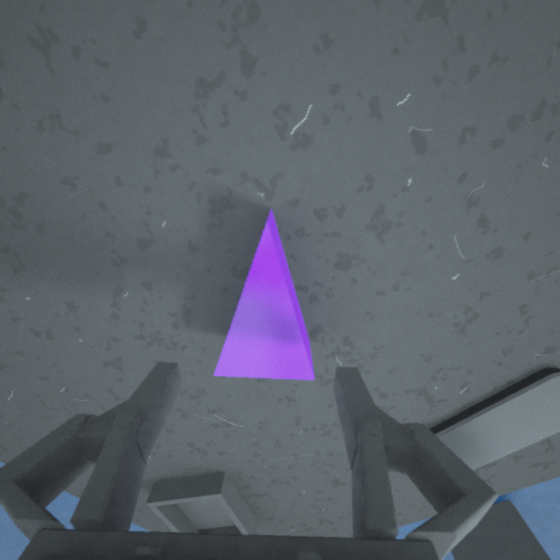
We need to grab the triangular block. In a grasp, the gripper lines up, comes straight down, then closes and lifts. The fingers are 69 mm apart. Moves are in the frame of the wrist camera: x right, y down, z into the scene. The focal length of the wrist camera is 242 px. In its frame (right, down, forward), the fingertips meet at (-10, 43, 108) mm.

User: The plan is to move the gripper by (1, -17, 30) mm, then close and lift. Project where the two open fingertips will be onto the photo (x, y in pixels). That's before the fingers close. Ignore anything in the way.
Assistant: (204, 324) and (324, 326)

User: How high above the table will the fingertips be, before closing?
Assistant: 26 mm

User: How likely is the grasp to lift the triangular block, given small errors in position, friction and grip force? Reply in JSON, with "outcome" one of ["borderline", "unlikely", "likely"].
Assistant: {"outcome": "likely"}

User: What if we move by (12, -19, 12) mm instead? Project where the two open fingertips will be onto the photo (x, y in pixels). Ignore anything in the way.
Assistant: (215, 327) and (354, 330)

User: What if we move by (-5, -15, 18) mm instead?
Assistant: (185, 332) and (317, 335)

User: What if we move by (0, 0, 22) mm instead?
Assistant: (196, 359) and (325, 362)

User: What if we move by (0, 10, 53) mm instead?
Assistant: (212, 359) and (316, 361)
